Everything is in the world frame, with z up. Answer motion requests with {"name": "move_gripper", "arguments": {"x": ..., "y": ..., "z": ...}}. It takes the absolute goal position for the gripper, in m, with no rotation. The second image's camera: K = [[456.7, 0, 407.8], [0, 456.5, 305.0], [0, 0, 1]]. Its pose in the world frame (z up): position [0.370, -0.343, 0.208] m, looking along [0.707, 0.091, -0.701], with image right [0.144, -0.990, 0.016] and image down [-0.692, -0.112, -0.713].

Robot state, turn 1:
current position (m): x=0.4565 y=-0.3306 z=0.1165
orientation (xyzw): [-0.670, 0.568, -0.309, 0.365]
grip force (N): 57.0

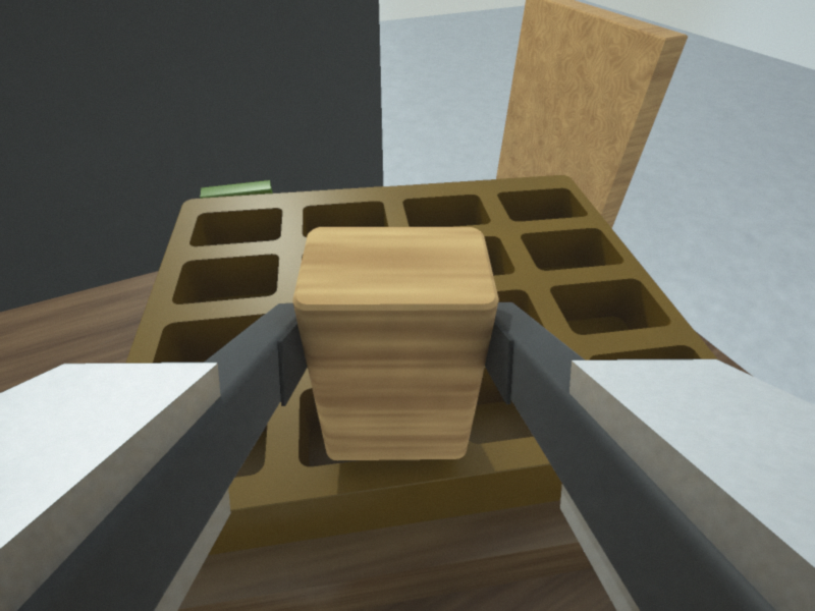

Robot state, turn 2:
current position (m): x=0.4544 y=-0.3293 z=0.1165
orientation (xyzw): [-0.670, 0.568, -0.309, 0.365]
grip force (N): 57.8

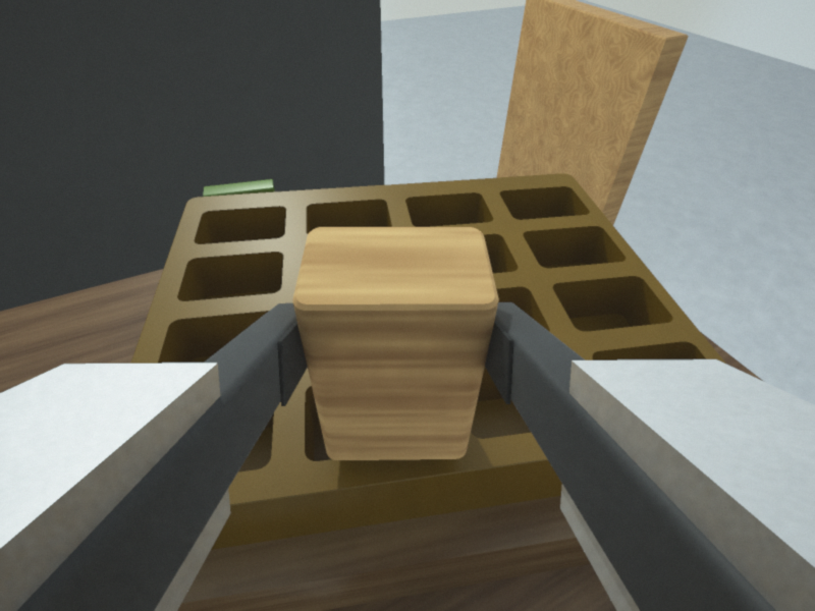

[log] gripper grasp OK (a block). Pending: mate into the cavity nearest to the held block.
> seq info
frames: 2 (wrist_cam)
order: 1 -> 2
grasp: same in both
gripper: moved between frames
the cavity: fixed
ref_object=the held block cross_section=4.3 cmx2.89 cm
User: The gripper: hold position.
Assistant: {"name": "move_gripper", "arguments": {"x": 0.4544, "y": -0.3293, "z": 0.1165}}
